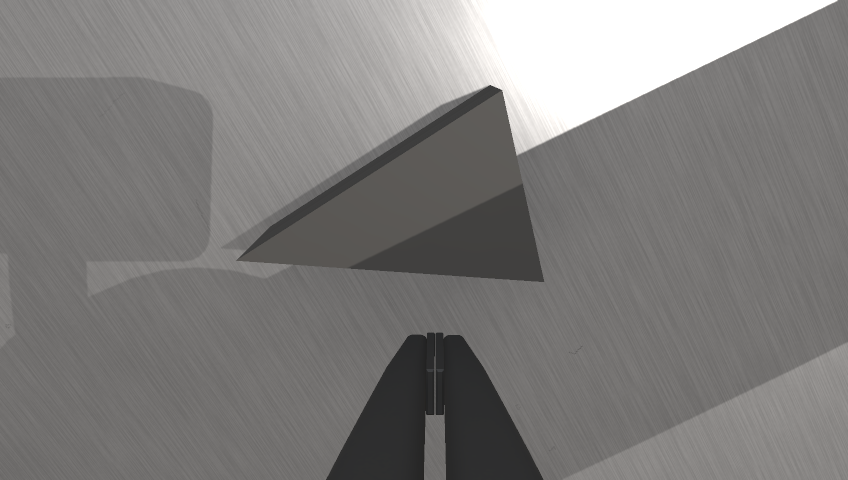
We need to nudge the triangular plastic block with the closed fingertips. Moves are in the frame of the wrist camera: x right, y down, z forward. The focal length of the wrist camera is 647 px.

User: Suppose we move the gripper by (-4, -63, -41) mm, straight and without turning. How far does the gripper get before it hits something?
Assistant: About 19 mm
